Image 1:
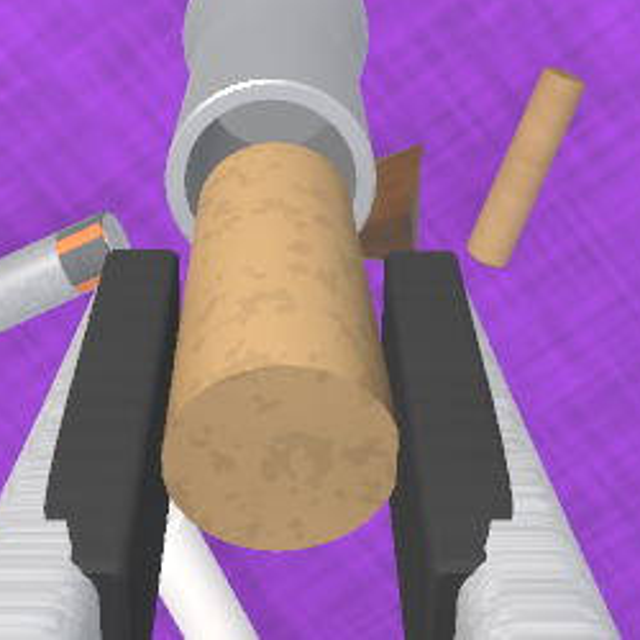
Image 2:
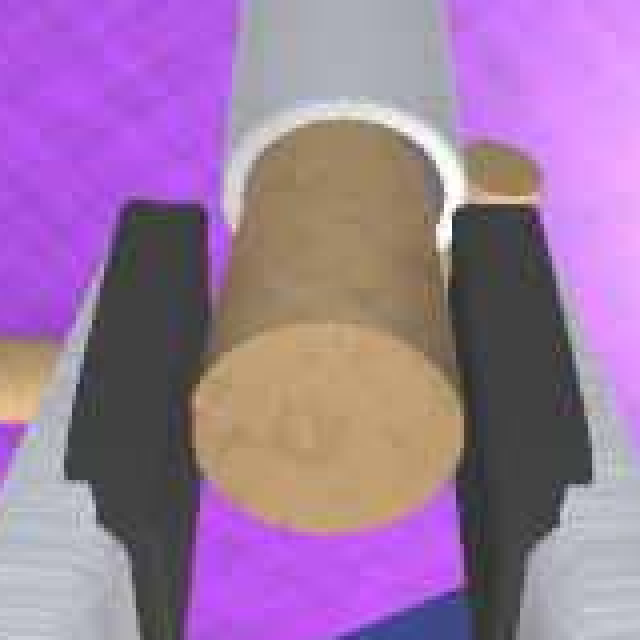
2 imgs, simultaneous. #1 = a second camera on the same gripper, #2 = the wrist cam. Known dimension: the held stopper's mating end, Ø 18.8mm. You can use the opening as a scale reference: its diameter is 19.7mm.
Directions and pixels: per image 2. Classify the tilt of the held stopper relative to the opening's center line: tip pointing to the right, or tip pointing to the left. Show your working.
Tip at (338, 200)
30 mm back along its center line: (328, 387)
If it were straight, that would be at (339, 437)
The difference has a component of 10.4 px to the left
At about 13.08 px/mm, that's 10.4 / 13.08 = 0.8 mm
Its tail end leans asin(0.8 / 30) = 2° that way, so its tip points to the right
Answer: Right
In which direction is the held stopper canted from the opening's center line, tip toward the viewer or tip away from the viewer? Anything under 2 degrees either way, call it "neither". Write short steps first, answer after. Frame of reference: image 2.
If it were straight, the held stopper would be seen about 39° from end-on
It's seen about 29° from end-on
Its tail end leans 39 - 29 = 10° toward the viewer, so its tip points away from the viewer
Answer: Away
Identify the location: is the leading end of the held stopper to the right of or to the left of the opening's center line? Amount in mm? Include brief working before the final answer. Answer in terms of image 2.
Tip at (338, 200), opening at (344, 200)
Gap along the axis ≈ 2.6 mm
Pushed straight in, it lands at (338, 183)
Its miss has a component of 5.0 px to the left
Scale that way ≈ 10.36 px/mm
Offset = 5.0 / 10.36 = 0.5 mm
Answer: 0.5 mm left
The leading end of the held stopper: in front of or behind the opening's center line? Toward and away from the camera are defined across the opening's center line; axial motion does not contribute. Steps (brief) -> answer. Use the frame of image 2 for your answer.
Image 2: tip at (338, 200), opening at (344, 200)
Image 1: tip at (274, 209), opening at (270, 182)
Let g be the gap along the axis, d the offset away from image 2's camera, and s the offset to the right in image 2
s ≈ -0.5 mm
In image 2 it looks -0.1 mm out along the axis: 0.63 g + 0.78 d = -0.1
In image 1 it looks 3.0 mm out along the axis: 0.39 g - 0.92 d + 0.04 s = 3.0
Solving: g = 2.6 mm, d = -2.2 mm
Answer: In front
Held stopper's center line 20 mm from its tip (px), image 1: (278, 330)
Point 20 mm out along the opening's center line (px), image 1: (267, 264)
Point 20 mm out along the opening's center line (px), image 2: (345, 344)
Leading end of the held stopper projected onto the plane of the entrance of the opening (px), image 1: (275, 199)
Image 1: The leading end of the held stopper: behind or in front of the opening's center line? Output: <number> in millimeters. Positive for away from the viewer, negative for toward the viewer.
2.1
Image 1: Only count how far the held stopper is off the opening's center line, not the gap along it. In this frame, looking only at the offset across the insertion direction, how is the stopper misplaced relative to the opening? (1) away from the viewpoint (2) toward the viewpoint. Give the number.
1
